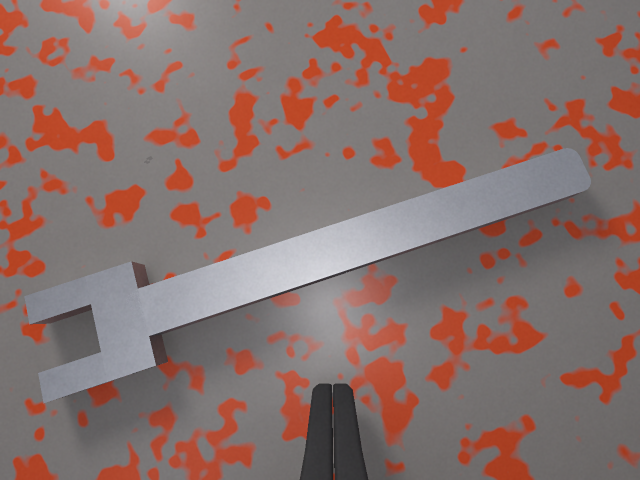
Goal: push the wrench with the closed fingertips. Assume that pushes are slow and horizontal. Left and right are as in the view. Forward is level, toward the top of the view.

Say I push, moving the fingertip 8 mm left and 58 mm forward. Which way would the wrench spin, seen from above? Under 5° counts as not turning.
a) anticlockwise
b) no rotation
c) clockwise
a

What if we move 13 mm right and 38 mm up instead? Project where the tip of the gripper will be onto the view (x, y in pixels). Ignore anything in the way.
[411, 434]

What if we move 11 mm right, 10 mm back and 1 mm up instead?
[374, 431]
